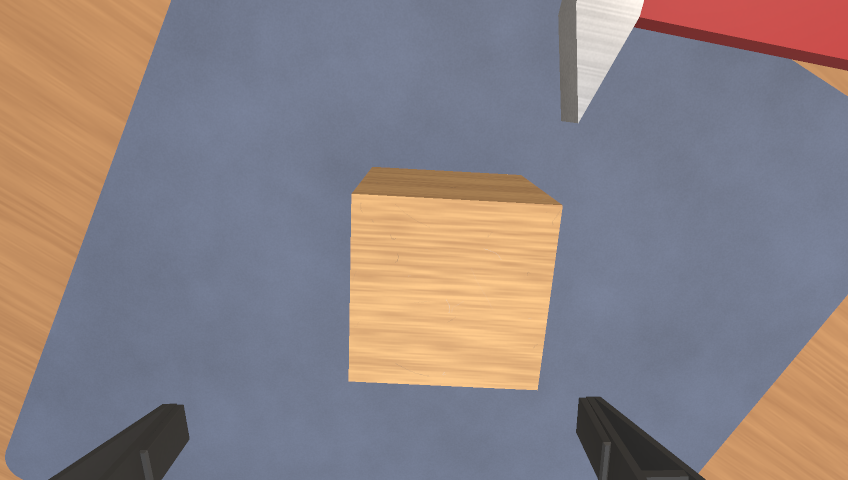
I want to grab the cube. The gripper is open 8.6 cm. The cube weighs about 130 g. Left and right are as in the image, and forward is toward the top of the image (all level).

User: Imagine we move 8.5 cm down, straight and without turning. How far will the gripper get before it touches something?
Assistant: About 4.2 cm

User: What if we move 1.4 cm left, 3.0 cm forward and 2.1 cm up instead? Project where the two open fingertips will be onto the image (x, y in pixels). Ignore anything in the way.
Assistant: [12, 346] and [544, 337]

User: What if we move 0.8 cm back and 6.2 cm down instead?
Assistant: [273, 328] and [520, 323]
